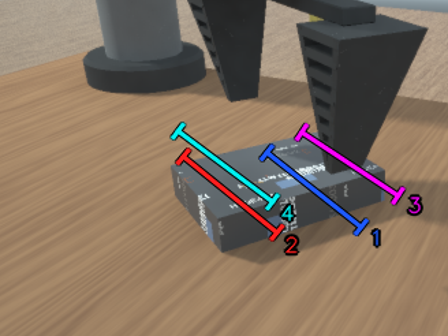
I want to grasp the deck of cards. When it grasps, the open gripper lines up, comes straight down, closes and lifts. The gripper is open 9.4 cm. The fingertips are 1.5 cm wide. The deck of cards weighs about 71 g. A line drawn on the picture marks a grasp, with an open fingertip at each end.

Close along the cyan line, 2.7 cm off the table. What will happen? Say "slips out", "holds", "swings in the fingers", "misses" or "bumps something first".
misses
